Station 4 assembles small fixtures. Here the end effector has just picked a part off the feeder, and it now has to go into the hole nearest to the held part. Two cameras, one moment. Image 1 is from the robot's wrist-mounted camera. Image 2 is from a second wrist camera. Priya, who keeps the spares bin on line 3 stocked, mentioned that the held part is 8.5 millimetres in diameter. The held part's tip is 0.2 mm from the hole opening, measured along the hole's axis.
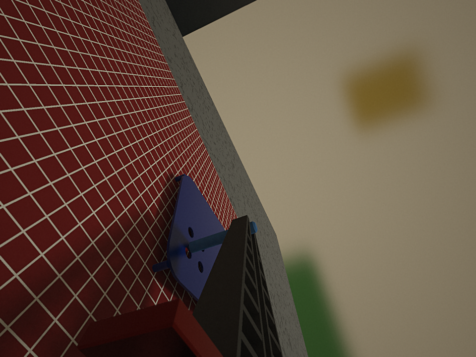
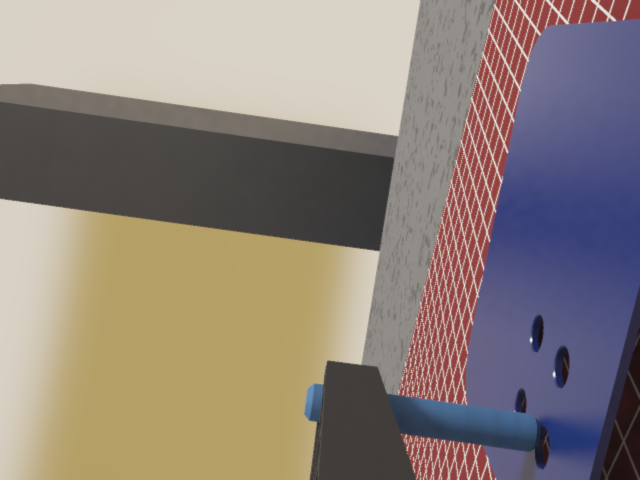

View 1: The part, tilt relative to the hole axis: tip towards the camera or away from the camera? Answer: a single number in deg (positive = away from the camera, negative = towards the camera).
-0.7
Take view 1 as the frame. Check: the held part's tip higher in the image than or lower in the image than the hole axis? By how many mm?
Higher, 2.9 mm
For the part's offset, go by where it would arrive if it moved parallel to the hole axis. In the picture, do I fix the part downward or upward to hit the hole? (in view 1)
Fix it downward in the picture.
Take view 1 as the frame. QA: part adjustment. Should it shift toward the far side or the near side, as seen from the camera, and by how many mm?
Near side, 3.8 mm
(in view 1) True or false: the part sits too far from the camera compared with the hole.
True
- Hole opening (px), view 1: (188, 252)
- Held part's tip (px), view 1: (190, 248)
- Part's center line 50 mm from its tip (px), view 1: (251, 227)
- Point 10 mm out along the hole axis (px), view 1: (200, 248)
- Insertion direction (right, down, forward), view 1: [-0.92, 0.34, 0.18]
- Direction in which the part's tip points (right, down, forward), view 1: [-0.93, 0.34, 0.16]
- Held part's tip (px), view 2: (536, 433)
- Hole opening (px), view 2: (541, 448)
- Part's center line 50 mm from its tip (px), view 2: (320, 403)
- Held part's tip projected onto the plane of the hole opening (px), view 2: (537, 434)
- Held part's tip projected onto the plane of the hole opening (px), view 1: (189, 248)
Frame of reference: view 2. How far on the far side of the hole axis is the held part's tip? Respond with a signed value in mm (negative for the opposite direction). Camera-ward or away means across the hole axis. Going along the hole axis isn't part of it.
3.8
